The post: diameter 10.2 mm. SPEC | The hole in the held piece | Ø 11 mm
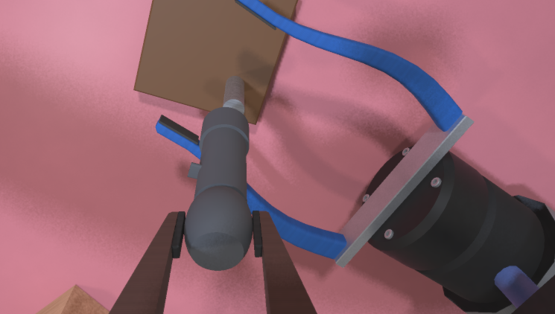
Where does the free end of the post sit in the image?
x=233, y=109

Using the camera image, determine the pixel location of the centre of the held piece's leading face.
x=225, y=127

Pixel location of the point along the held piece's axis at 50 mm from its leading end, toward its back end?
x=220, y=208

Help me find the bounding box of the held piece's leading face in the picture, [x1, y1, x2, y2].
[202, 106, 248, 147]

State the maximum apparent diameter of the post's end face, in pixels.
22 px

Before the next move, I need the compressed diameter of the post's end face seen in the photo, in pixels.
21 px

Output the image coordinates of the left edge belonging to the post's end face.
x=222, y=108

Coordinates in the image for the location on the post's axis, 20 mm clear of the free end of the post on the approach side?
x=232, y=125

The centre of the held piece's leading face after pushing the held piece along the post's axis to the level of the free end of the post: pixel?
x=228, y=103

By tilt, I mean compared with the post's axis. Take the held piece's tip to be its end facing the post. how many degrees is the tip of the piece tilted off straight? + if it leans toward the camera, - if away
+8°

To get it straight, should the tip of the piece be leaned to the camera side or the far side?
Lean it 8° to the far side.

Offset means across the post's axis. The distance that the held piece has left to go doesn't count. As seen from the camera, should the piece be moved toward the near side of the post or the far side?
far

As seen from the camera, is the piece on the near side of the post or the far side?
near

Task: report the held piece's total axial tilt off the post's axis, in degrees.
8°
